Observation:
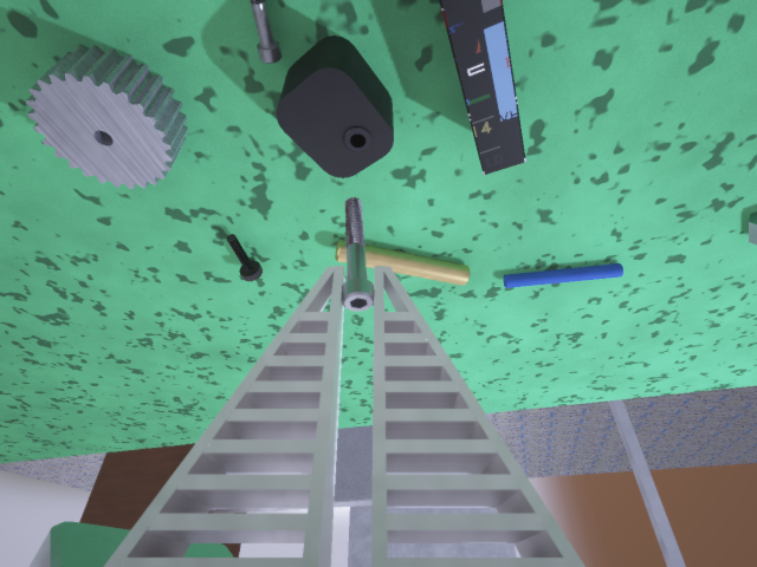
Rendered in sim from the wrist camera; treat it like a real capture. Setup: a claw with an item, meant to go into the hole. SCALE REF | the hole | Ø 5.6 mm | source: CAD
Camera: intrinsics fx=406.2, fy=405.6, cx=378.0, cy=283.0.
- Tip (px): (353, 203)
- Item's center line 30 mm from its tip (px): (357, 285)
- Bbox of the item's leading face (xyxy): [344, 196, 361, 209]
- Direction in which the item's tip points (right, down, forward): [-0.08, -0.79, 0.61]
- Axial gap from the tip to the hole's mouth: 36.6 mm
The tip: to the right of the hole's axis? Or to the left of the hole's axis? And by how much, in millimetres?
Left, 0.4 mm
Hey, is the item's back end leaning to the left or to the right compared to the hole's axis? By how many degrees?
Right, 4 deg
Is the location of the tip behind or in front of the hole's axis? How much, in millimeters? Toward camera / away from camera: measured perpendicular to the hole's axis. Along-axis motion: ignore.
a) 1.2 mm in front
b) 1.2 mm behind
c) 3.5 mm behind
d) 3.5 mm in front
d
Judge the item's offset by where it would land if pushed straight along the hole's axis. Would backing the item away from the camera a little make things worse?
No
